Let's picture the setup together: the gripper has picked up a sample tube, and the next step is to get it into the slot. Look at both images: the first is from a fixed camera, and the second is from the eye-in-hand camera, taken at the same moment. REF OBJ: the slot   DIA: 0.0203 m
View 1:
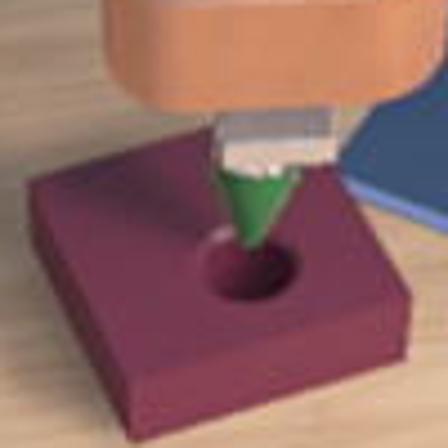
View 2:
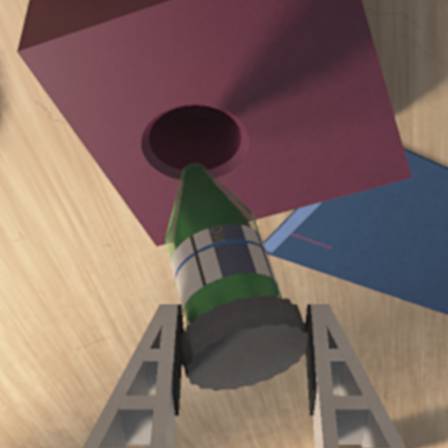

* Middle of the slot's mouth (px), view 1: (247, 263)
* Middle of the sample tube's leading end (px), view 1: (248, 240)
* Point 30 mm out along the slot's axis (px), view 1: (250, 161)
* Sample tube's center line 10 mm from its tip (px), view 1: (251, 200)
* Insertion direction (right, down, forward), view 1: [0.03, 0.54, 0.84]
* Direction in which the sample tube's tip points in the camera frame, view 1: [-0.03, 0.70, 0.72]
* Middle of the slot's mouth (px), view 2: (195, 144)
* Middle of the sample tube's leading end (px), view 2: (193, 170)
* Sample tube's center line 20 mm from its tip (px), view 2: (215, 246)
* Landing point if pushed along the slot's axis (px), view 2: (192, 144)
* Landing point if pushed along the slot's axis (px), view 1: (247, 265)

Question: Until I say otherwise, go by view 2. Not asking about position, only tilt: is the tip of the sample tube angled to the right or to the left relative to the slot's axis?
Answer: Left

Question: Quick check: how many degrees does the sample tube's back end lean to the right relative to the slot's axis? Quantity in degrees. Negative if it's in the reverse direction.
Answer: +12

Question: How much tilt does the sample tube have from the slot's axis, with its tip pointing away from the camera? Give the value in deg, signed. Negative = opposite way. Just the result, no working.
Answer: -4

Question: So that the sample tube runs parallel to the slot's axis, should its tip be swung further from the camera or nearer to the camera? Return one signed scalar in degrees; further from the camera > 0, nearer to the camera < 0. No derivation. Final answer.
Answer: +4
